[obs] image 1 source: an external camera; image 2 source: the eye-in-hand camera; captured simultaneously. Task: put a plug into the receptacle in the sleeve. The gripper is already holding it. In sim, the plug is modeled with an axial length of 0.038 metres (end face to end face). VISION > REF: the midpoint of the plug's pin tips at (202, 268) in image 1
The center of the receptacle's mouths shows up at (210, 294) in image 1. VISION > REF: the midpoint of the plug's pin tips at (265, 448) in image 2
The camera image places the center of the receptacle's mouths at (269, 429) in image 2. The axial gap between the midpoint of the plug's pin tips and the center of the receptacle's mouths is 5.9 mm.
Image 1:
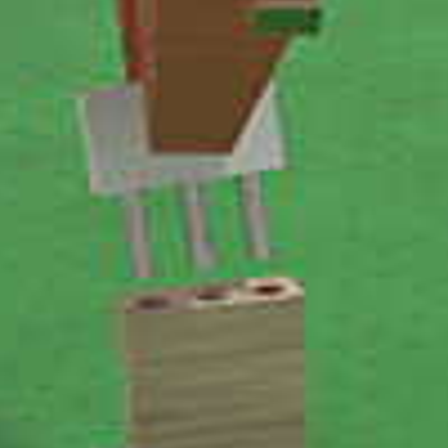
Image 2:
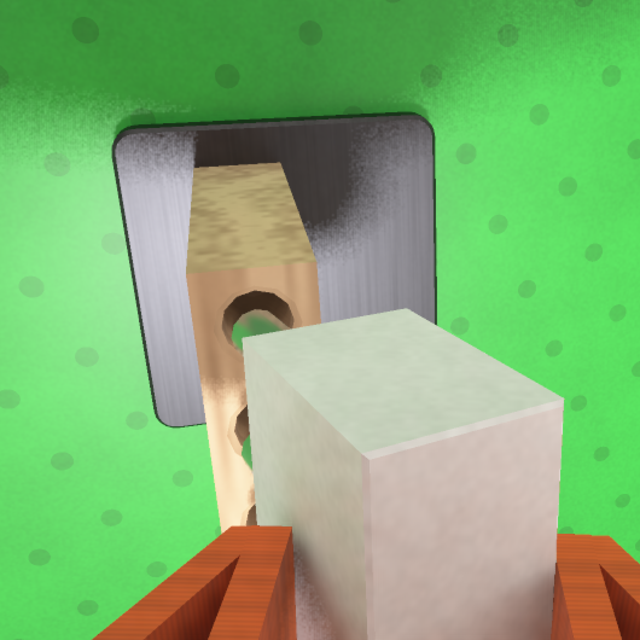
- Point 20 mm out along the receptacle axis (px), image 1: (206, 199)
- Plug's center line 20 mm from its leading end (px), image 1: (186, 168)
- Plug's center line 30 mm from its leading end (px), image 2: (410, 627)
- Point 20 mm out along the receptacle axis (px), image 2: (285, 549)
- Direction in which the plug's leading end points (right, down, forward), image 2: [-0.52, -0.27, 0.81]
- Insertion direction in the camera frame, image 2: [-0.27, -0.37, 0.89]
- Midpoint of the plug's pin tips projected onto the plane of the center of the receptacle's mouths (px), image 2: (261, 418)
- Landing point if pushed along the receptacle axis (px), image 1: (203, 296)
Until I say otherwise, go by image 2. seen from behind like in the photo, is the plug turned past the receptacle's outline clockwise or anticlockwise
clockwise
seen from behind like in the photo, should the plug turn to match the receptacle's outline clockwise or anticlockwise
anticlockwise
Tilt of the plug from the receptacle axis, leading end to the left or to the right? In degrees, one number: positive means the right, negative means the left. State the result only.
-16
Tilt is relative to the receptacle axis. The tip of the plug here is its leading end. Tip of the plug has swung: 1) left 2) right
1
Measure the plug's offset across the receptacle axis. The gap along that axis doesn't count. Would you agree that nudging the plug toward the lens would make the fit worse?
Yes
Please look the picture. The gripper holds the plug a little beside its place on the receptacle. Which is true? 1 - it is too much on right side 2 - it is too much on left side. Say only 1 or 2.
2
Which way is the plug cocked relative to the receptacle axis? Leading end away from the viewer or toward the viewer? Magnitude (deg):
Away, 3 degrees
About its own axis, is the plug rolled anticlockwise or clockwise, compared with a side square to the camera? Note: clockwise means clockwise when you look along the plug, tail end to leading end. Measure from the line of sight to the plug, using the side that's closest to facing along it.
Clockwise
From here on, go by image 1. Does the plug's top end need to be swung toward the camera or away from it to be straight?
The top end needs to be swung toward the camera.
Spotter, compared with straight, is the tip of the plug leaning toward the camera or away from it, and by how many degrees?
Toward the camera, 15°
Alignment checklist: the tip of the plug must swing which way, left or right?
left
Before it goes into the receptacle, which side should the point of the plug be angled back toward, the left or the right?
It should be angled back toward the left.
